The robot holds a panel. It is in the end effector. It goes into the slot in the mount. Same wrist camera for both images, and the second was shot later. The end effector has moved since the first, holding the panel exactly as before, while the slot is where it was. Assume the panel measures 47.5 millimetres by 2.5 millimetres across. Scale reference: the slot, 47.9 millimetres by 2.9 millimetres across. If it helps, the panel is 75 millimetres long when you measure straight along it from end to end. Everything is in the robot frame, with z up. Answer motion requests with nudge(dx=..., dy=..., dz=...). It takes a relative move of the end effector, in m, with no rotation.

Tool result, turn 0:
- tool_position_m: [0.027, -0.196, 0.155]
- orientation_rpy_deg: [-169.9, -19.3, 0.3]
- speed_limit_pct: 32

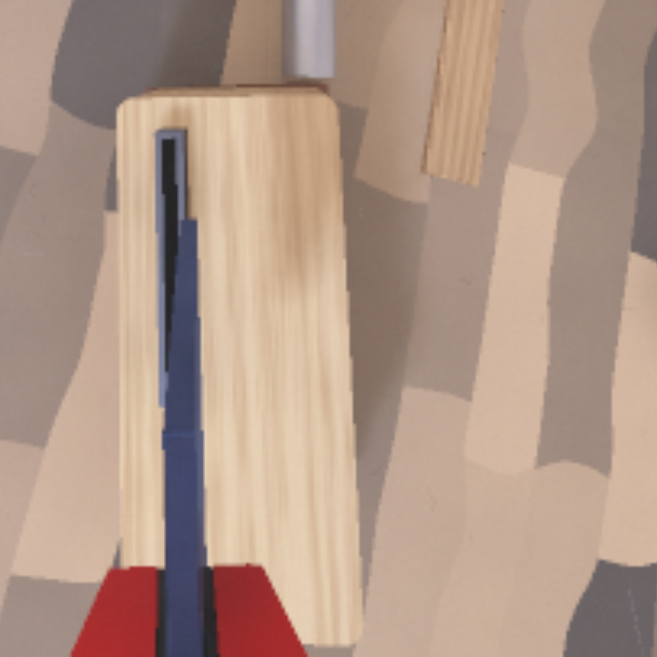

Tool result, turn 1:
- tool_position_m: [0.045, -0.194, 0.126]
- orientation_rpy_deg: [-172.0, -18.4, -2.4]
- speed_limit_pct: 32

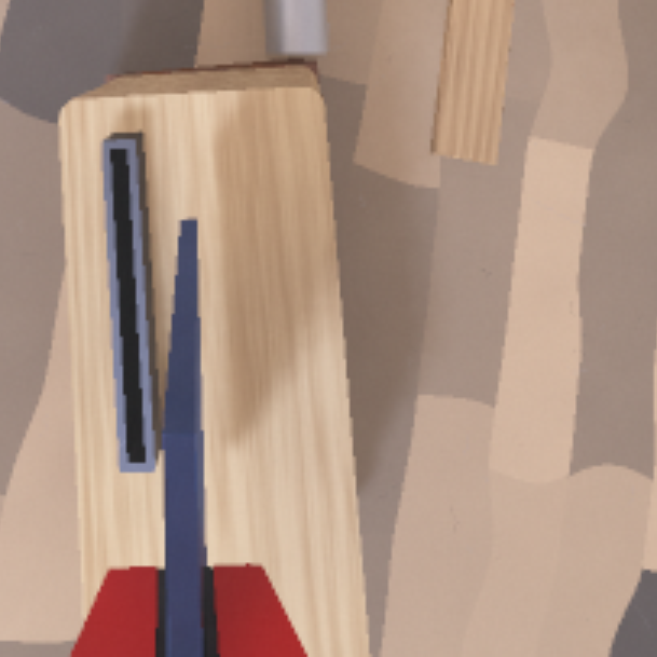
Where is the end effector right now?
[0.045, -0.194, 0.126]
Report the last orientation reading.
[-172.0, -18.4, -2.4]
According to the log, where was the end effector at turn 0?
[0.027, -0.196, 0.155]
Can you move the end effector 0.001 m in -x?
nudge(dx=-0.001, dy=0.000, dz=0.000)
